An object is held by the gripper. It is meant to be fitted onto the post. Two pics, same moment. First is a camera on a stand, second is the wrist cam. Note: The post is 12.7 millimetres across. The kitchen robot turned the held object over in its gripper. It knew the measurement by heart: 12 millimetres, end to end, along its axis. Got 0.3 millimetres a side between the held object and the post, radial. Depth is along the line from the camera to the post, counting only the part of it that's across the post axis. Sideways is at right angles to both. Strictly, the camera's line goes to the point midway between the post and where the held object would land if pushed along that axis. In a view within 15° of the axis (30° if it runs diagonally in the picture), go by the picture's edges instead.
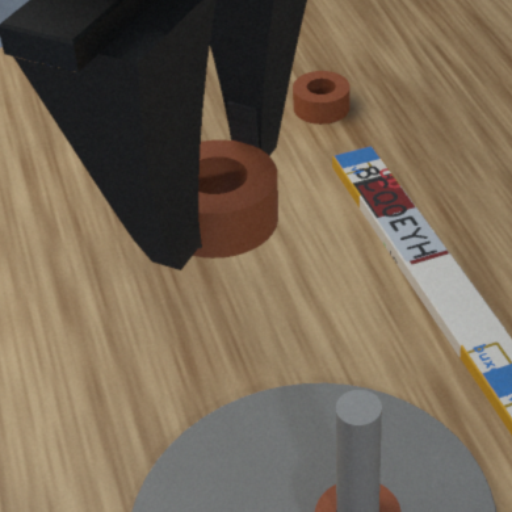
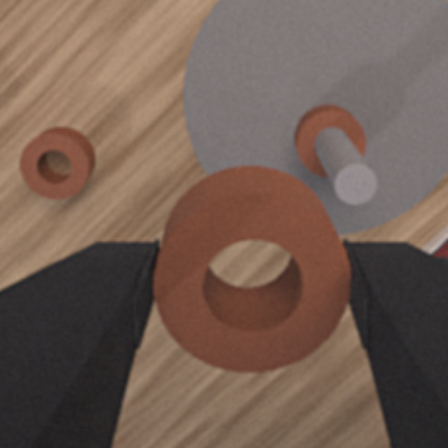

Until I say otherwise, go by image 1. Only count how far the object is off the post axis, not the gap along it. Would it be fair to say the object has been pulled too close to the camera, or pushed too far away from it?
pulled
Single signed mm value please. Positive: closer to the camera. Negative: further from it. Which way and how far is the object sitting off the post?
21.4
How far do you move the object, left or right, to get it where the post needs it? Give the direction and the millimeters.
32.3 mm right
